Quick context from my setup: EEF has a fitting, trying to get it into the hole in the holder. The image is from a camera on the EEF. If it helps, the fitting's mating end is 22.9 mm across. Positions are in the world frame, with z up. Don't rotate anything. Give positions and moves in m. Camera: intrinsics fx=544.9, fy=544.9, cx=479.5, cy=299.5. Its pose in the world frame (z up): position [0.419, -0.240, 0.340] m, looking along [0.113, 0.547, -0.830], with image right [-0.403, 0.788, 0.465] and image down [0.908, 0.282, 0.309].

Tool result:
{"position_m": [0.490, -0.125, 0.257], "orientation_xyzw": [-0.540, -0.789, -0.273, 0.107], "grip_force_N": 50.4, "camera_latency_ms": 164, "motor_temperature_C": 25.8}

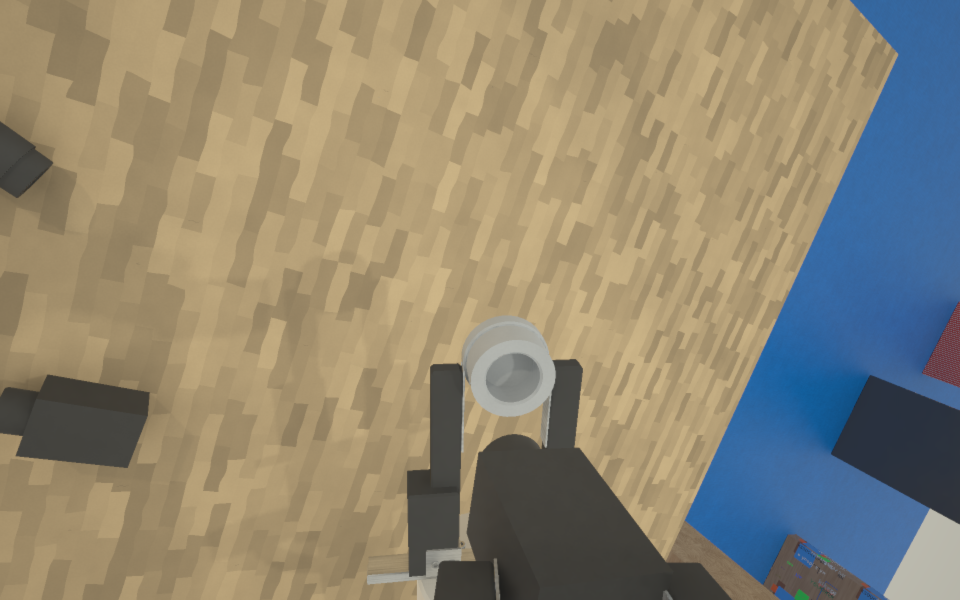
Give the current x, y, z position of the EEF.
[0.490, -0.125, 0.257]
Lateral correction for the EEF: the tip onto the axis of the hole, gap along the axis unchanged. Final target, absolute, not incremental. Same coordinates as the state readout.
[0.482, -0.117, 0.261]
